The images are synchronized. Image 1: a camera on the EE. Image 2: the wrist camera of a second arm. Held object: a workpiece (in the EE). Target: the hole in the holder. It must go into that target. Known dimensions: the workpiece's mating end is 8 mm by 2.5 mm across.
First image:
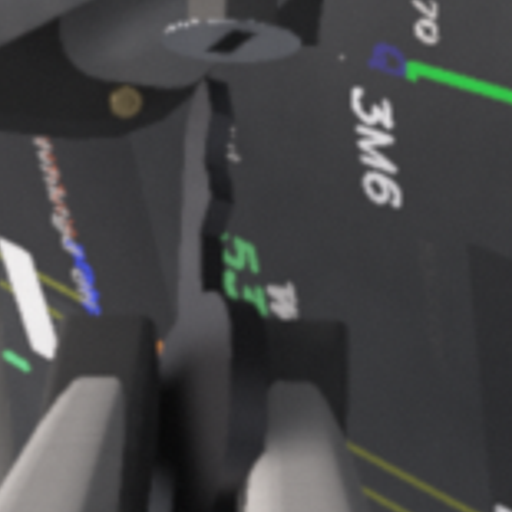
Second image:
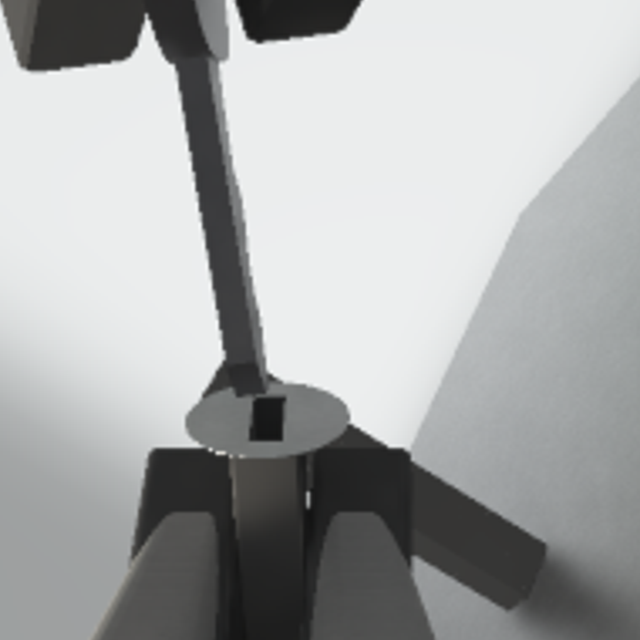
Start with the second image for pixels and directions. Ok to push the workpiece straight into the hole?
Not yet. Swing the workpiece's tail end 6° to the right and 18° nearer to the camera, pivoting on its tip. Move the workpiece 1.1 mm to the right and 2.9 mm further from the camera. Then guide it straight in.
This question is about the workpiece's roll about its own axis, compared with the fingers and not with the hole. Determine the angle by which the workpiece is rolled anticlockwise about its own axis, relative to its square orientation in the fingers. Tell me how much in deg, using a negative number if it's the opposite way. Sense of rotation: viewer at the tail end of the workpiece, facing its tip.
-25
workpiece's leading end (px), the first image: (212, 85)
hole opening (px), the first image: (231, 41)
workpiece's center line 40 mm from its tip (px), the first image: (198, 455)
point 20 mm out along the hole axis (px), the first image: (227, 238)
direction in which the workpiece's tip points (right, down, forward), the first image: [0.00, -0.92, 0.38]
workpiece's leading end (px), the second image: (252, 393)
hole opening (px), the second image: (267, 418)
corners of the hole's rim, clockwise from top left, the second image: (253, 397), (286, 396), (282, 441), (248, 442)
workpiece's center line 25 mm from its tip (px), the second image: (199, 74)
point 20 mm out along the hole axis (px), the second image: (252, 188)
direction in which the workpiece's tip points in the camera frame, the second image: [0.14, 0.96, 0.25]
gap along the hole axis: 3.9 mm
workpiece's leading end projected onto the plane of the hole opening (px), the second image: (255, 435)
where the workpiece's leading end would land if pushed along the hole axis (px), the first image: (213, 48)
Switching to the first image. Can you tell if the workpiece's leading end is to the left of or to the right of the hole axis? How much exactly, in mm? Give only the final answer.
left, 1.8 mm
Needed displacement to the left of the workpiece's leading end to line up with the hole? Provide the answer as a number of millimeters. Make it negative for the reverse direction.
-1.8
